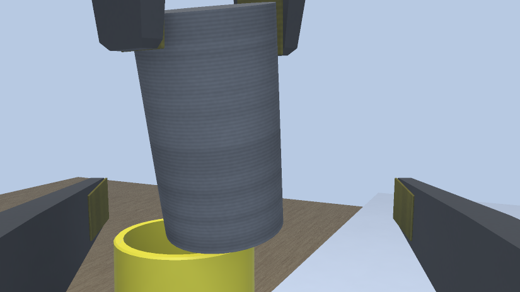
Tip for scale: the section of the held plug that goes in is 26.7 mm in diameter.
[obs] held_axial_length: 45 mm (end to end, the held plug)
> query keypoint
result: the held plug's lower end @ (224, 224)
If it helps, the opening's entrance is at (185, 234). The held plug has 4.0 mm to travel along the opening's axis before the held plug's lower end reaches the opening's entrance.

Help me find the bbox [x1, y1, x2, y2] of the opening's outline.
[123, 218, 244, 254]

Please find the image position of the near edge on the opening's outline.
(182, 254)

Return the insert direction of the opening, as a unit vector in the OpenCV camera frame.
[0.00, 1.00, 0.06]

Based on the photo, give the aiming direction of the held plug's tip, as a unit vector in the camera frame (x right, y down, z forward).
[0.08, 0.97, 0.23]

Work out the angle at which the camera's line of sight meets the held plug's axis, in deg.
65 degrees

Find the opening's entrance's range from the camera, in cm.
11.9 cm

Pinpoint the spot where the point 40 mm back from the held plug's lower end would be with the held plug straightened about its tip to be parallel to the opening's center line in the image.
(223, 35)

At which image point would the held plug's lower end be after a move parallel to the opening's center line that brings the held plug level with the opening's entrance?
(224, 242)

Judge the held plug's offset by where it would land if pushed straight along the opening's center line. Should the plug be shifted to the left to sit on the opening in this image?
Yes

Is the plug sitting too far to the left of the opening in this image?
No

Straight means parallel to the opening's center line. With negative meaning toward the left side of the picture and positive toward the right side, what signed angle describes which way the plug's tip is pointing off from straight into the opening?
+5°

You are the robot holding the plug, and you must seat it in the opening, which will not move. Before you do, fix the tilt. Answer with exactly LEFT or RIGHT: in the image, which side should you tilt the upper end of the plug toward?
RIGHT

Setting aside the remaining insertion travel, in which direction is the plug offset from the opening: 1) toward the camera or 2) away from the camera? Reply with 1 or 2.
1

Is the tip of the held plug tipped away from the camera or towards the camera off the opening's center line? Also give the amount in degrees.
away, 10 degrees

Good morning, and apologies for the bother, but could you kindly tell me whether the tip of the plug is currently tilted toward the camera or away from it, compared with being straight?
Away
